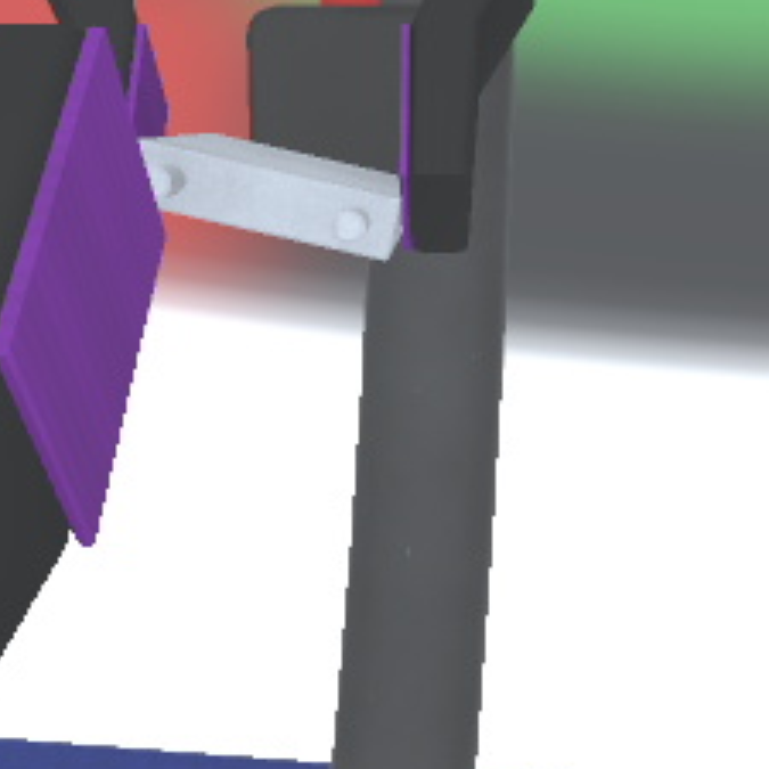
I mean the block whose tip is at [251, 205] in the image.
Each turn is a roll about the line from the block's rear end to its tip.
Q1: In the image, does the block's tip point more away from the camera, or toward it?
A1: toward

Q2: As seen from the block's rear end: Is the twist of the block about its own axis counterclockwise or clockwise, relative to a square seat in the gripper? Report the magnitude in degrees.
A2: 13° counterclockwise

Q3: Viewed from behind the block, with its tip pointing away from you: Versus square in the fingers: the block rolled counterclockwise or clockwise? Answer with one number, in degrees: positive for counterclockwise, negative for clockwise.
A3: +13
